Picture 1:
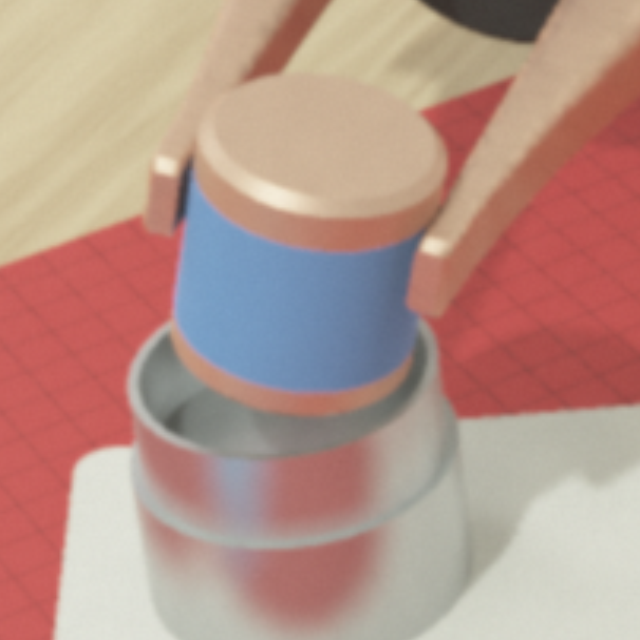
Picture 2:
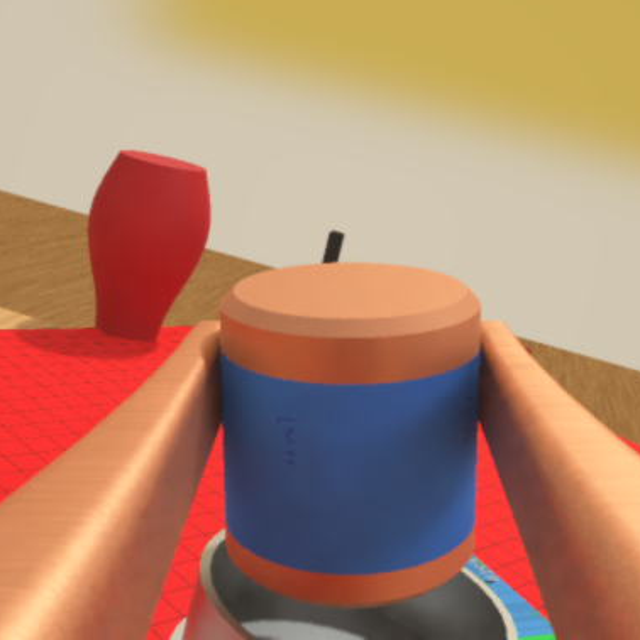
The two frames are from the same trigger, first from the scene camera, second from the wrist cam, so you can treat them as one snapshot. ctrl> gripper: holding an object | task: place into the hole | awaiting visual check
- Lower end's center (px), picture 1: (290, 349)
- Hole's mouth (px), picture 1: (283, 367)
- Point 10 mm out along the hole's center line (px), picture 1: (275, 316)
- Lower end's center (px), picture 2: (350, 546)
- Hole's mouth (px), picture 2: (359, 591)
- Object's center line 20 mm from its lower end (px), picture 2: (350, 425)
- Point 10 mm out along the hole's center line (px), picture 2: (375, 532)
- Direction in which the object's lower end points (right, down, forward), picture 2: [0.00, 0.98, 0.18]
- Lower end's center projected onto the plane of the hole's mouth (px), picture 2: (341, 579)
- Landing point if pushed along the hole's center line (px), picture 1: (294, 378)

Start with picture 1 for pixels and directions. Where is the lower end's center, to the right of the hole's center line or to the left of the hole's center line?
Right

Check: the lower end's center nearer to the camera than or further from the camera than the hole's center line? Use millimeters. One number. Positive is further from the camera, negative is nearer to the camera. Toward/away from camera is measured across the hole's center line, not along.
-3.6

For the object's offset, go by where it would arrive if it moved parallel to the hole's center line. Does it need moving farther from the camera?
Yes.

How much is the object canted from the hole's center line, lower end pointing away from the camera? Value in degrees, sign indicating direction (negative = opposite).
4

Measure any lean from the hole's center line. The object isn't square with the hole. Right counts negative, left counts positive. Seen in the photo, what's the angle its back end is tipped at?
-14°

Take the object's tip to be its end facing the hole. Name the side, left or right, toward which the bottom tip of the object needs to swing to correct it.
right

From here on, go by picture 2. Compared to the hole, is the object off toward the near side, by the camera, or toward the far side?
Toward the far side, 2.2 mm.

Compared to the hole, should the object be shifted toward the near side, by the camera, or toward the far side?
Toward the near side, 2.2 mm.
